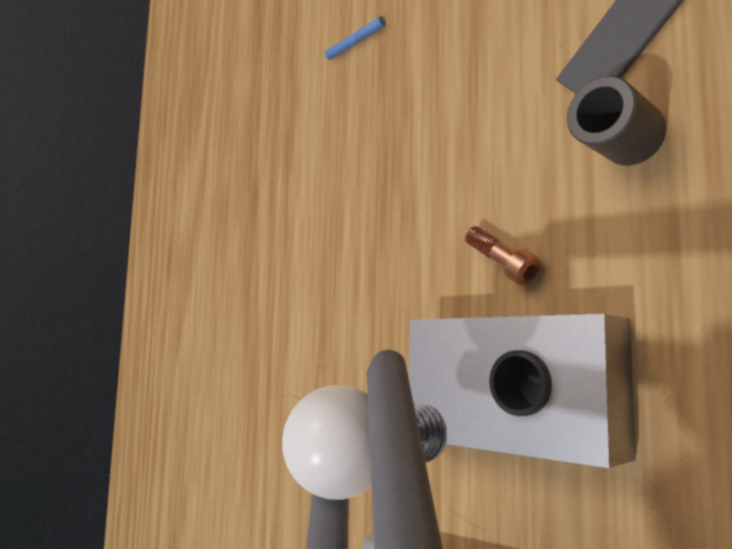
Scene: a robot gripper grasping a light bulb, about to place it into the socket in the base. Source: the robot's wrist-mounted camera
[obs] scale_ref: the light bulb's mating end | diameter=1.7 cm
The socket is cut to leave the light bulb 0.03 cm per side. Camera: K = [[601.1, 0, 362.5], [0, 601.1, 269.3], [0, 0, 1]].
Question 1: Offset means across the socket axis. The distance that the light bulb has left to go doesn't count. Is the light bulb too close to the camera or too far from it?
Too far
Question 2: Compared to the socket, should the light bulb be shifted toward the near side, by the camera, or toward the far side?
Toward the near side, 11 mm.
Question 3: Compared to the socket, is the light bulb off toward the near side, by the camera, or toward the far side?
Toward the far side, 11 mm.
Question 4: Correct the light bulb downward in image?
No
